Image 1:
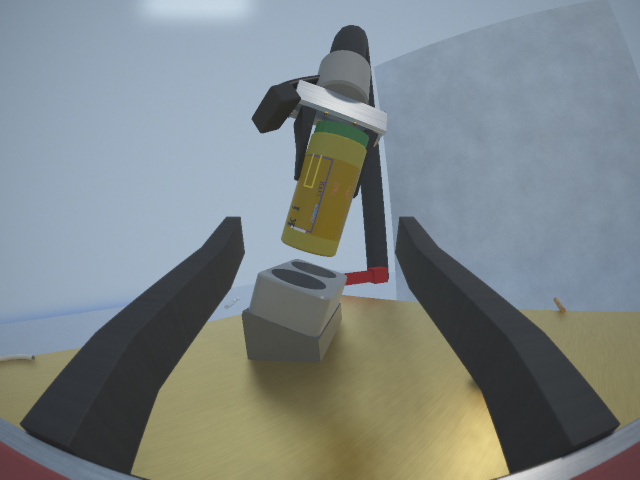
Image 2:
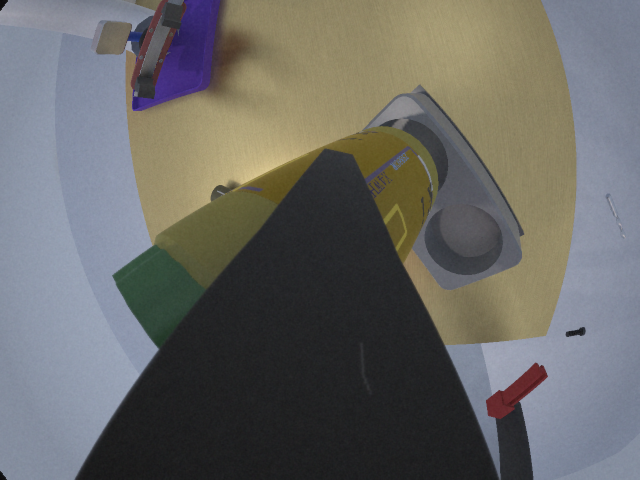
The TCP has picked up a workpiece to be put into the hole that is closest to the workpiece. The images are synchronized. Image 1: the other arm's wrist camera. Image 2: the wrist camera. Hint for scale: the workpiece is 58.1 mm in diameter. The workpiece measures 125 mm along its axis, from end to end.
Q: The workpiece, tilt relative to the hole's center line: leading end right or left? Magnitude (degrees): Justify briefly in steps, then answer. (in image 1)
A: Leading end at (307, 248)
50 mm back along its center line: (321, 201)
If it were straight, that would be at (321, 201)
The difference has a component of 0.1 px left
At about 1.0 px/mm, that's 0.1 / 1.0 = 0.1 mm
Its back end leans asin(0.1 / 50) = 0° that way
So: 0 degrees

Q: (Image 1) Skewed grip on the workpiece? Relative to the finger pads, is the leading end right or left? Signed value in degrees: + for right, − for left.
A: 0

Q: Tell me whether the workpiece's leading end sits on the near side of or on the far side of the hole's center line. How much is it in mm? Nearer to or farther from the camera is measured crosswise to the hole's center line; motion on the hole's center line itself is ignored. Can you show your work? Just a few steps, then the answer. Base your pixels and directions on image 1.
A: Image 1: leading end at (307, 248), hole at (298, 278)
Image 2: leading end at (387, 177), hole at (404, 162)
Let g be the gap along the axis, d the offset away from image 1's camera, and s the offset to the right in image 1
s ≈ -0.2 mm
In image 1 it looks 32.0 mm out along the axis: 0.97 g + 0.24 d = 32.0
In image 2 it looks -0.4 mm across the axis (down is positive): 0.99 d + 0.15 s = -0.4
Solving: g = 33.1 mm, d = -0.4 mm
So: Near side, 0.4 mm
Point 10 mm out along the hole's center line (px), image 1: (301, 269)
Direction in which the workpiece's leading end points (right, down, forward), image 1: [-0.29, 0.95, 0.10]
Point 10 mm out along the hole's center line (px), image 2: (399, 166)
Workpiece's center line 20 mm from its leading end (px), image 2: (373, 190)
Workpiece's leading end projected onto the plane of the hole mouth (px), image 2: (404, 162)
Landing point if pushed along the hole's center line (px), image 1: (298, 278)
